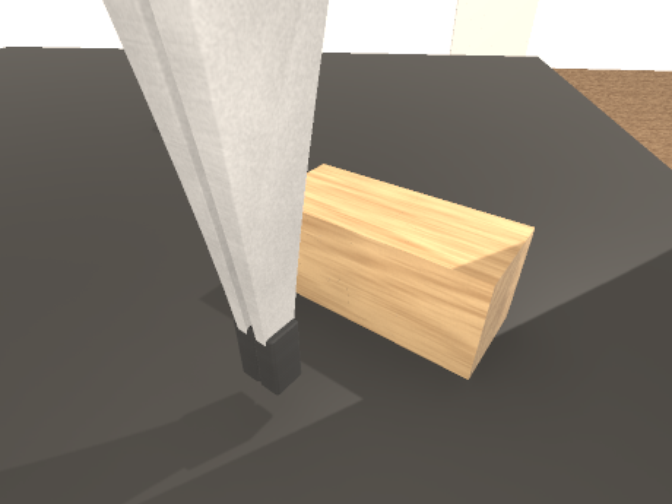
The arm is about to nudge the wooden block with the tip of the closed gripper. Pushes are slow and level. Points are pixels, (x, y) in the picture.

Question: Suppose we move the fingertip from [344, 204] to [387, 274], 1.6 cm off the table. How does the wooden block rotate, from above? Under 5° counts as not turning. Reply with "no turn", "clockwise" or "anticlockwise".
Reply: anticlockwise
